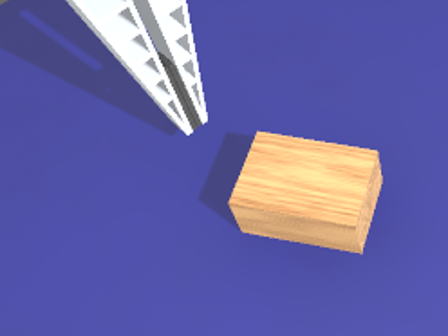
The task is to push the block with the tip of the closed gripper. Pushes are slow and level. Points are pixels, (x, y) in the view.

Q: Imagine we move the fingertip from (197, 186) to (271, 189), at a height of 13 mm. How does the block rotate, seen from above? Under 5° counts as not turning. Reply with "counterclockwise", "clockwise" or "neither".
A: neither
